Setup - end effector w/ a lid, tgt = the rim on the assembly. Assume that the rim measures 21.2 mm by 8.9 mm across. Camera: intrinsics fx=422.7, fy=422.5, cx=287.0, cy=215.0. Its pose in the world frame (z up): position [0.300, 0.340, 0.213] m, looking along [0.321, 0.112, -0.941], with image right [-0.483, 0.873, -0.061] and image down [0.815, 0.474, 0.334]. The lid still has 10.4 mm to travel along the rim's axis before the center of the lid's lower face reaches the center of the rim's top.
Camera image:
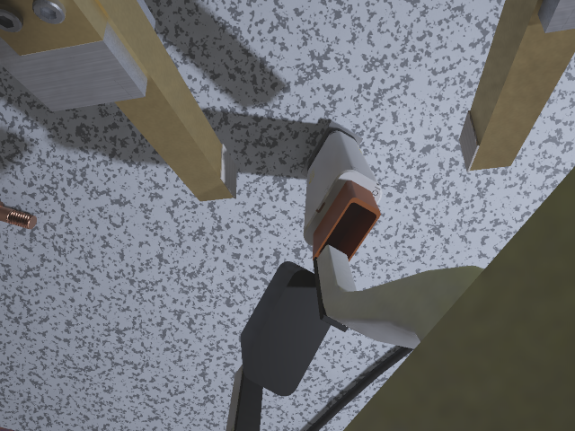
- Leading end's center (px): (280, 310)
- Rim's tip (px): (345, 237)
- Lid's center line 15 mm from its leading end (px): (288, 322)
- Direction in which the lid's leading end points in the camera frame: [-0.13, 0.04, 0.99]
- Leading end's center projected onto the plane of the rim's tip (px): (283, 289)
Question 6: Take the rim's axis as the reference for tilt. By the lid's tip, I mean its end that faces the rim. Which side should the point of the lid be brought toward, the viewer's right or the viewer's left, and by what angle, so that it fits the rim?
The viewer's right, 11°
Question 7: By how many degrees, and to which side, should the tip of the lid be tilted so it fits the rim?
11° to the right
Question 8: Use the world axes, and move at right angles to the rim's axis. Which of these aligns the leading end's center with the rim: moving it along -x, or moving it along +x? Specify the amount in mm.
22.0 mm -x
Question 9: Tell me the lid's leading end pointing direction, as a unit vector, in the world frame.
[0.41, 0.01, -0.91]
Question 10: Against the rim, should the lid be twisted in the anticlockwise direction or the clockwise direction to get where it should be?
anticlockwise
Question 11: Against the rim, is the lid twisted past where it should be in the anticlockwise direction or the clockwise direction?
clockwise
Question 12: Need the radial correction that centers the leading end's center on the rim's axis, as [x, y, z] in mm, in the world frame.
[-22.0, 6.7, 0.0]
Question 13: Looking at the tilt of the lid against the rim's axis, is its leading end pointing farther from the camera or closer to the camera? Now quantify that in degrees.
22 degrees farther
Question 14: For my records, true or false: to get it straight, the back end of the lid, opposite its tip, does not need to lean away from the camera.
False
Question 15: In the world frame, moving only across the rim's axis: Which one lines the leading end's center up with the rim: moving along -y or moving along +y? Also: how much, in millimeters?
6.7 mm +y
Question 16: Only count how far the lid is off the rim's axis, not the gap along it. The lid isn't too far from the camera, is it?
Yes, it is.
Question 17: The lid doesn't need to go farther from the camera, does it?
No, it doesn't.
